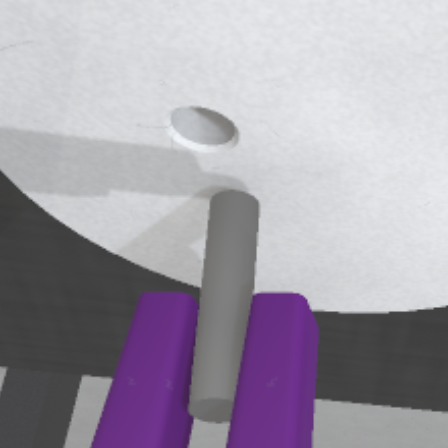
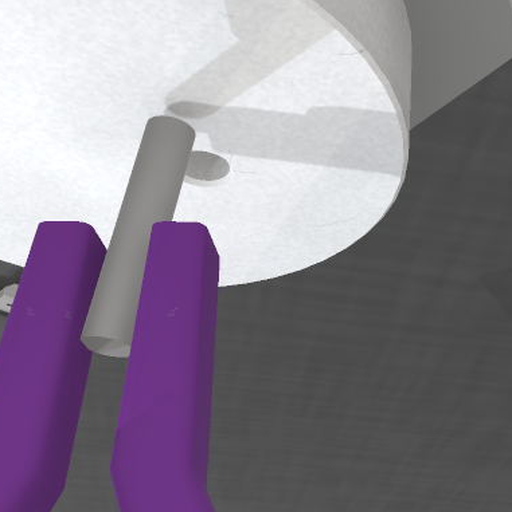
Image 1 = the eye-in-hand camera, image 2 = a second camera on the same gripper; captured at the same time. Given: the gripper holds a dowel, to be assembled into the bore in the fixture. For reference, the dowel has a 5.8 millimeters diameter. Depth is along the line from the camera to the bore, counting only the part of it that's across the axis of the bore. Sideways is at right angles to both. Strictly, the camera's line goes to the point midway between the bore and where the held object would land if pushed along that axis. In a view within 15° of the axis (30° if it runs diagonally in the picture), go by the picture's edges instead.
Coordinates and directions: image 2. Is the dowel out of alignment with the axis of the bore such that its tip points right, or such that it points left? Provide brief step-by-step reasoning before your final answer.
Tip at (171, 129)
20 mm back along its center line: (127, 278)
If it were straight, that would be at (143, 274)
The difference has a component of 15.4 px left
At about 9.49 px/mm, that's 15.4 / 9.49 = 1.6 mm
Its rear end leans asin(1.6 / 20) = 5° that way, so its tip points right
Answer: right
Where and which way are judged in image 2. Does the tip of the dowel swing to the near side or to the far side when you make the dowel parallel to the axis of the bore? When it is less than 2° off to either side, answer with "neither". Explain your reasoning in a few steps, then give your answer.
If it were straight, the dowel would be seen about 54° from end-on
It's seen about 59° from end-on
Its rear end leans 59 - 54 = 5° to the far side, so its tip points to the near side
Answer: far side
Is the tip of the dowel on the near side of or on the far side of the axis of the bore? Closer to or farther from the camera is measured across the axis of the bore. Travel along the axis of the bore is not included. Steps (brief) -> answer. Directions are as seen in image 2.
Image 2: tip at (171, 129), bore at (202, 169)
Image 1: tip at (235, 205), bore at (202, 130)
Let g be the gap along the axis, d the offset away from image 2's camera, and s the offset to the right in image 2
s ≈ -4.5 mm
In image 2 it looks -4.1 mm out along the axis: 0.83 g + 0.56 d + 0.01 s = -4.1
In image 1 it looks 7.8 mm out along the axis: 0.8 g - 0.59 d + 0.06 s = 7.8
Solving: g = 2.3 mm, d = -10.6 mm
Answer: near side
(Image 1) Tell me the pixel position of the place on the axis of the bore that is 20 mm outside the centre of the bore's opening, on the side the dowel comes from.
(168, 282)
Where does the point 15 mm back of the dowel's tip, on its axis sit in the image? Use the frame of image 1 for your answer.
(226, 307)
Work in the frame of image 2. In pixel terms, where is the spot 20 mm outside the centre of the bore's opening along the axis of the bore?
(179, 304)
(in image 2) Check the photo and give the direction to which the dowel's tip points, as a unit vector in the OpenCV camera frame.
[0.11, -0.88, 0.47]
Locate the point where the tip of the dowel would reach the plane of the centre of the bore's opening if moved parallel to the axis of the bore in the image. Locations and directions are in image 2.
(174, 114)
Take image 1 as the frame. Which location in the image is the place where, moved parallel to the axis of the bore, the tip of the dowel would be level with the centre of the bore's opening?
(238, 189)
